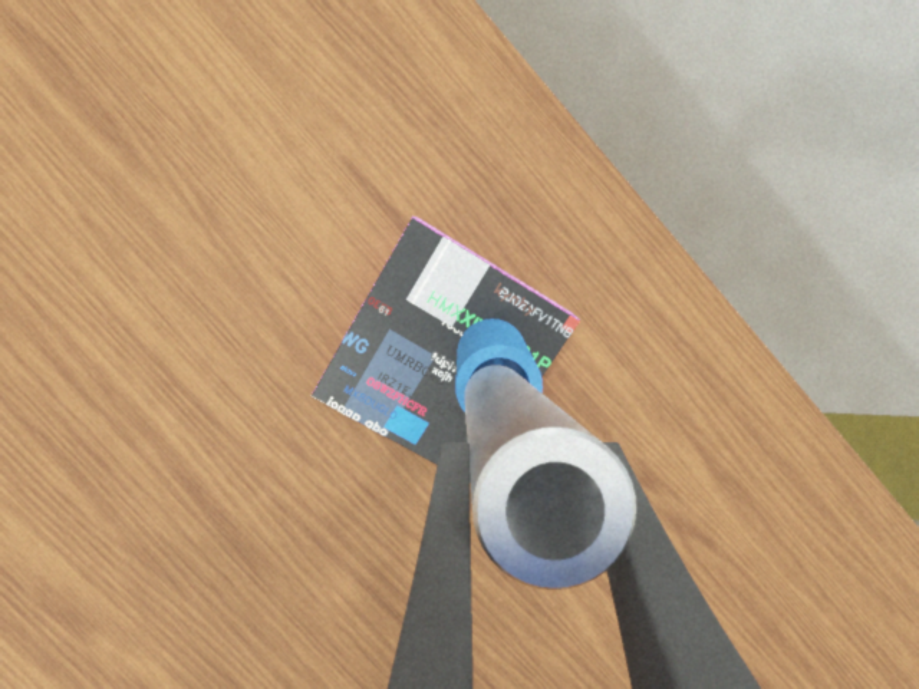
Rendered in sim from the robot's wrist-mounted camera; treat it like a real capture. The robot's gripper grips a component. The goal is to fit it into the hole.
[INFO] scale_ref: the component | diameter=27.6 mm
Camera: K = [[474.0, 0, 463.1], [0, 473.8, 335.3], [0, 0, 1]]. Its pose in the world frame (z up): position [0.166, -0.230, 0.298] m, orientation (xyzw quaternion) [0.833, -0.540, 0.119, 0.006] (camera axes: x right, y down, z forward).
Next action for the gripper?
Tilt the component's tail end 3 degrees left and 12 degrees farther from the camera, pivoting on its tip. Shift the component 2 mm right and 1 mm closer to the camera. Then guide it straight in.
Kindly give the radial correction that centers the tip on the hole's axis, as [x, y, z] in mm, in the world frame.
[2.3, -0.9, 1.0]
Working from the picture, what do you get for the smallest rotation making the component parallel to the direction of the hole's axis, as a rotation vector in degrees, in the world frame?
[4, -11, 2]
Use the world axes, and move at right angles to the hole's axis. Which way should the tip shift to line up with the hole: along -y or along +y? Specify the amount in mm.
-y, 1 mm
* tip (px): [495, 396]
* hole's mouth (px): [499, 387]
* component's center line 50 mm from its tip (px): [507, 419]
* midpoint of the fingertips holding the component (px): [527, 458]
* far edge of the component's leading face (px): [502, 427]
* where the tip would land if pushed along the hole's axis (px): [494, 391]
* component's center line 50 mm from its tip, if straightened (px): [505, 449]
